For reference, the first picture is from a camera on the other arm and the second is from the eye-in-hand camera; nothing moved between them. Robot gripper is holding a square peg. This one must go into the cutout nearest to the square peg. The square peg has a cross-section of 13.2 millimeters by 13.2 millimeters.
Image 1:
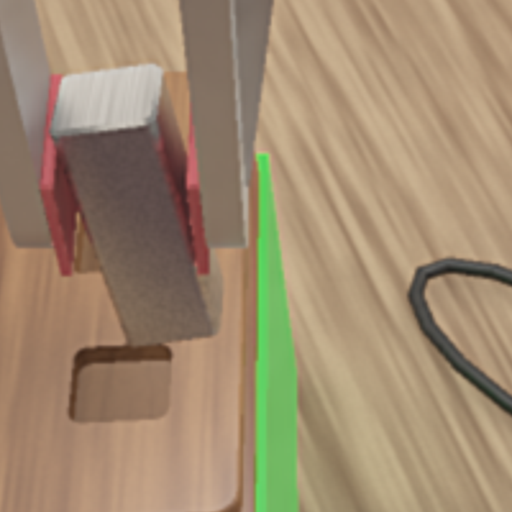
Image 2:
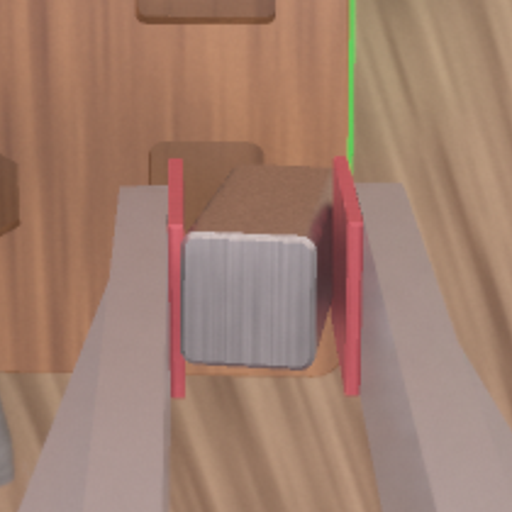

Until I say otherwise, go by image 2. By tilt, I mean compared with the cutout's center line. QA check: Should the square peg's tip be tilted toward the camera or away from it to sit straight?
The tip should be tilted 7° toward the camera.

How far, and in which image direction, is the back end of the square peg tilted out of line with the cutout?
7° to the left

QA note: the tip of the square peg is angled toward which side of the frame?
Right

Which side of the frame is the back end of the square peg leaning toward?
Left

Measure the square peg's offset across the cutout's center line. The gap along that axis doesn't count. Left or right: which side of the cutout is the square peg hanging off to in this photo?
right

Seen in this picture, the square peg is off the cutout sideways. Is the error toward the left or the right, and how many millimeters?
Toward the right, 9.7 mm

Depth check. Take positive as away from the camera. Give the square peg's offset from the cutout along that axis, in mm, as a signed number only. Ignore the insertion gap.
-2.3
